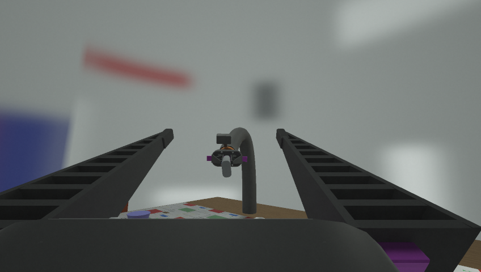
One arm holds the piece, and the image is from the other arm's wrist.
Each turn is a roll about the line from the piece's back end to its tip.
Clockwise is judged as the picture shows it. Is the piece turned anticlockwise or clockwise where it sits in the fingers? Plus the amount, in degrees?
Anticlockwise, 7.5 degrees

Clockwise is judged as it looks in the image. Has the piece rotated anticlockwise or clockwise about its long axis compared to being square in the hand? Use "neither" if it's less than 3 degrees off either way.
Anticlockwise

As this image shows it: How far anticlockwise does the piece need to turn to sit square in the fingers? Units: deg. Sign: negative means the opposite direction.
-7.5
